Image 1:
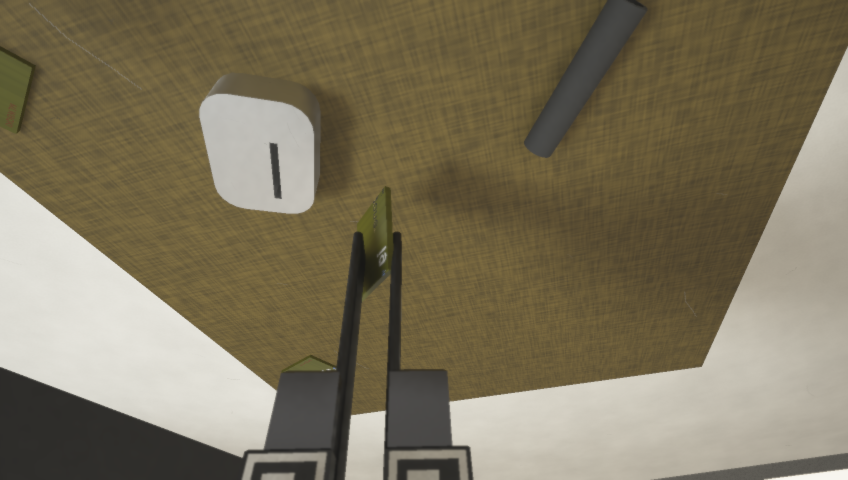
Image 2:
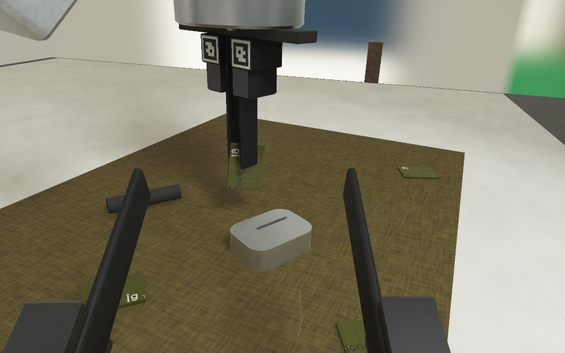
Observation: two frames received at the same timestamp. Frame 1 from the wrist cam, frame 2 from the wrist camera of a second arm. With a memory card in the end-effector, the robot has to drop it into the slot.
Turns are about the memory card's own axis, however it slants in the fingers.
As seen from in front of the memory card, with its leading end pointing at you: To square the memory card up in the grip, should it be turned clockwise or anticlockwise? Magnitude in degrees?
28.7° clockwise
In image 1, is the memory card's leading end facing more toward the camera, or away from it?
away
